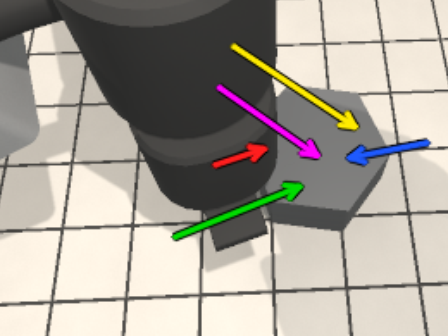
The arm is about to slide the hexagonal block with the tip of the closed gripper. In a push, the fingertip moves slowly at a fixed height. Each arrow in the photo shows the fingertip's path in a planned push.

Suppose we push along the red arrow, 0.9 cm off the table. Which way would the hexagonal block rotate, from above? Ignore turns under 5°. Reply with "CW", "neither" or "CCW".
CW

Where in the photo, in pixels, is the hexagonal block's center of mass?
(315, 157)

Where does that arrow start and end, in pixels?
From (215, 165) to (264, 148)
